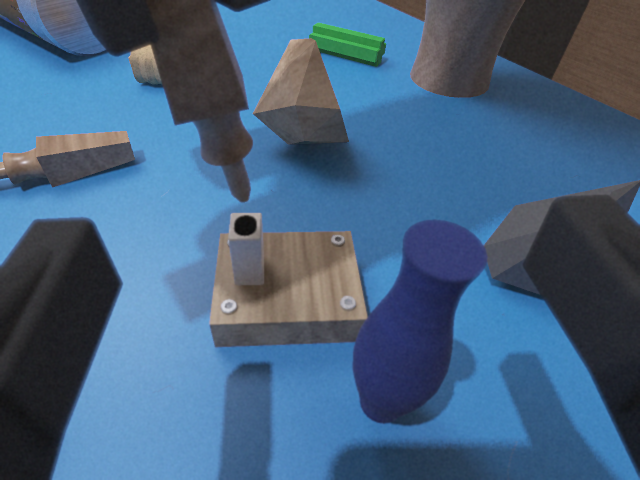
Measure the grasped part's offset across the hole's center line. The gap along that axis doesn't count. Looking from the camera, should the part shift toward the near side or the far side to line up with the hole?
Near side
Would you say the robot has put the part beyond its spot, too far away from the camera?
Yes
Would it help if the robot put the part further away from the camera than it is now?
No
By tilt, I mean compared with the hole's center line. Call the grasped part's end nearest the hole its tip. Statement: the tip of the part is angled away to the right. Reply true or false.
true
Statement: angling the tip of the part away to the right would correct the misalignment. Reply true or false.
false
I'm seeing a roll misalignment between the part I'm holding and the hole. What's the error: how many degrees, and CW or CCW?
7° CCW
